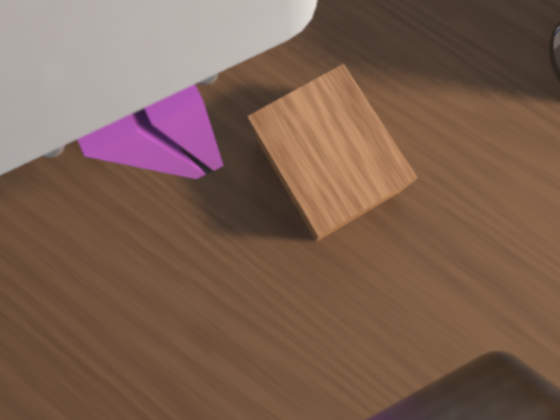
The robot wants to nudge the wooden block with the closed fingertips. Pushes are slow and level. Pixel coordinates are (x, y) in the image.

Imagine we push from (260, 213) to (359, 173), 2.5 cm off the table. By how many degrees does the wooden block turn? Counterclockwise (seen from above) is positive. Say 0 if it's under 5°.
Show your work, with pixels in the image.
In the image, it goes mostly right.
The center of mass is at (329, 156).
The push's line passes below the center of mass.
Pushing right, below the center of mass, turns it counterclockwise.
Answer: 34
